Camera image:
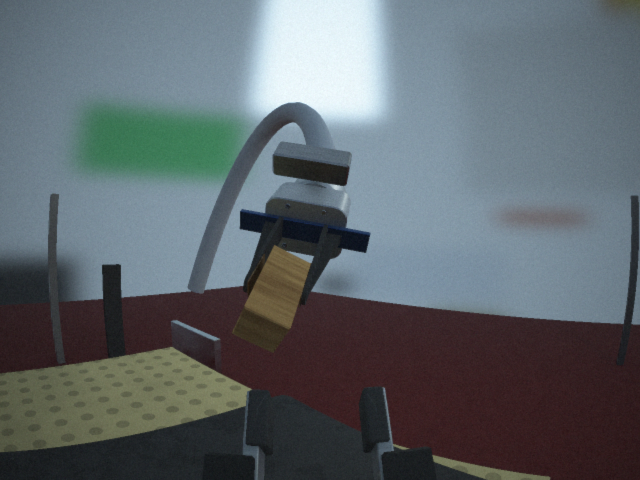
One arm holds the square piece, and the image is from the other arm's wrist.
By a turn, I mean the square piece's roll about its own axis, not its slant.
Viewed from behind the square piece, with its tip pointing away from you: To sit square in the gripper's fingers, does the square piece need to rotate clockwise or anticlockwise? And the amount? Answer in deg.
19° clockwise
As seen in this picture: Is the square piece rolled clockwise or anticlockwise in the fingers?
clockwise
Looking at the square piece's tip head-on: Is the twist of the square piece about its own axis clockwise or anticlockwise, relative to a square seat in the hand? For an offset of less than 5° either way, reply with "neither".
clockwise
